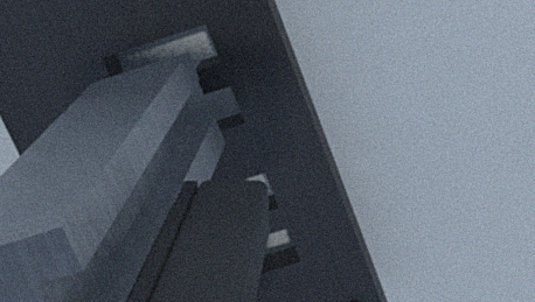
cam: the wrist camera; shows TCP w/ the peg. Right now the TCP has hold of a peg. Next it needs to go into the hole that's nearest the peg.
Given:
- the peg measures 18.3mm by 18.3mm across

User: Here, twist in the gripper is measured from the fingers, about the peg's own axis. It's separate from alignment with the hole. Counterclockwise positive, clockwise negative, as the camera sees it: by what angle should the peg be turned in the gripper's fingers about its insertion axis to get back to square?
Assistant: -18°
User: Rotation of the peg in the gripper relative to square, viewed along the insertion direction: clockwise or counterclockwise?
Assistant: Counterclockwise
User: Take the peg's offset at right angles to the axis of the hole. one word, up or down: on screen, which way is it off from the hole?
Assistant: down
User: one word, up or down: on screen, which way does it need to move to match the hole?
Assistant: up
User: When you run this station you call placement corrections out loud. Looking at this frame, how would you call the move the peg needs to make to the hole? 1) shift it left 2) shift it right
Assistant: 2
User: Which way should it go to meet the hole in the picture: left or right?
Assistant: Right
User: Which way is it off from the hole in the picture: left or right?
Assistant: Left
